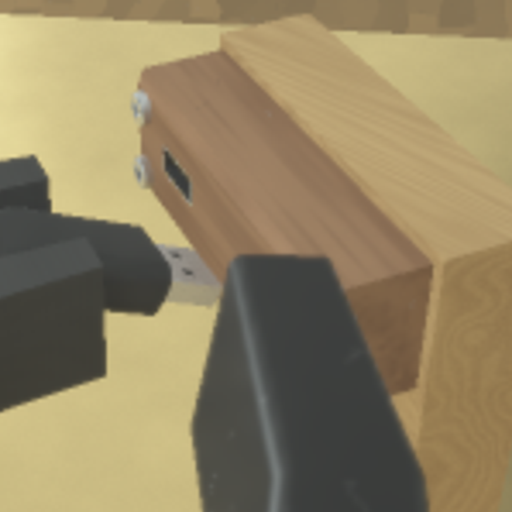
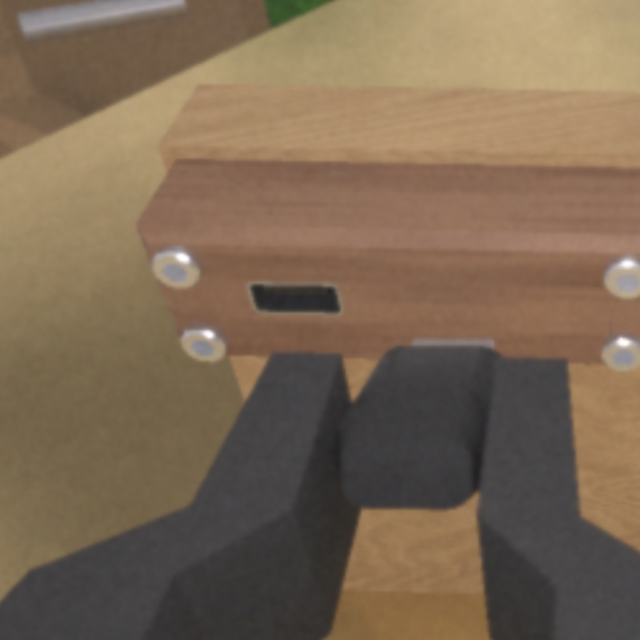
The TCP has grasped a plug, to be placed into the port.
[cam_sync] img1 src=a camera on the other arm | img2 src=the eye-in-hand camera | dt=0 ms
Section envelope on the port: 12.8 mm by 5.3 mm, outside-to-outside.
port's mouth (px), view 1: [177, 175]
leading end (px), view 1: [203, 277]
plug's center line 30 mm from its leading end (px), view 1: [54, 258]
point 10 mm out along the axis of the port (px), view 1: [127, 188]
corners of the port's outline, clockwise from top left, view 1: [164, 146], [191, 181], [191, 204], [164, 169]
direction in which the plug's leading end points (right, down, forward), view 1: [0.88, 0.11, 0.47]
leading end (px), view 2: [454, 353]
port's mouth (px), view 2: [295, 298]
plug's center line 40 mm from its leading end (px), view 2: [410, 466]
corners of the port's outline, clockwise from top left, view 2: [249, 284], [335, 286], [341, 313], [257, 311]
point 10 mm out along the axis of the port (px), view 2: [278, 345]
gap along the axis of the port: 0.52 cm
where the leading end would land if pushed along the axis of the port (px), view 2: [458, 329]
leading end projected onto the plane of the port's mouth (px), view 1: [231, 270]
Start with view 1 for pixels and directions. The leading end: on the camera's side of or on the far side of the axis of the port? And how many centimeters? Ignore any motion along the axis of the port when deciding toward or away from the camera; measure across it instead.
camera's side, 1.52 cm
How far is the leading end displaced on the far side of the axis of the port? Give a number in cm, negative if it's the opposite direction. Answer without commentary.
-1.52
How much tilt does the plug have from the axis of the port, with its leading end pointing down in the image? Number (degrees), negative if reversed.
19
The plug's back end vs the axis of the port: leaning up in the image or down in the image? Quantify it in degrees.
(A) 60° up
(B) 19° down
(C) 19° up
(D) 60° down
C
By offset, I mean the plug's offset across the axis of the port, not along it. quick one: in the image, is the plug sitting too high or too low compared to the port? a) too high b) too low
b
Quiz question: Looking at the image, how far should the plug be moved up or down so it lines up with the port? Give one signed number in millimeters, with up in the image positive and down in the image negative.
+19.1 mm
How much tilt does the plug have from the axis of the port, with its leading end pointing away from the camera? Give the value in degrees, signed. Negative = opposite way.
18
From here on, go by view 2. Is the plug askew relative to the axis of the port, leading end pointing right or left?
right
